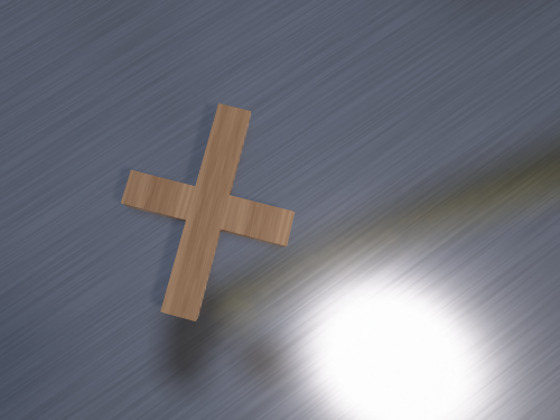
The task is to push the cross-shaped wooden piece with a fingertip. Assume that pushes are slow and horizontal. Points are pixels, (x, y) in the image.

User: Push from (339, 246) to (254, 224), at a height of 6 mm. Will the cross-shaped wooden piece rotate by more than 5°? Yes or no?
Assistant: No
